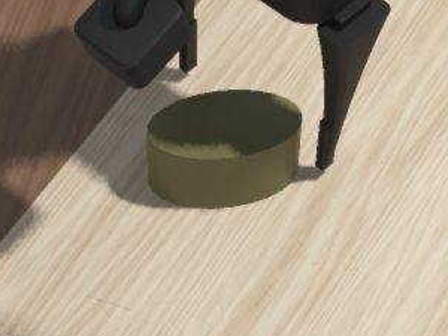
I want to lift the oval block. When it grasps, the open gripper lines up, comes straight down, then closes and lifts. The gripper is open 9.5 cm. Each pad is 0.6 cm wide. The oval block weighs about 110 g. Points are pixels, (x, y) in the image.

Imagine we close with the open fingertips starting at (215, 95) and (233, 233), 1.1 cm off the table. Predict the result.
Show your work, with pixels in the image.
Way in: clear.
The fingers overlap it by 3.0 cm from their tips.
Width at the pads: 4.5 cm
Once gripped, the pads press on it head-on.
Weight: about 110 g
Center of mass: (224, 149), 0.1 cm horizontally from the middle of where it's gripped
The pads can hold that.
Answer: It's held firmly, and lifts cleanly.
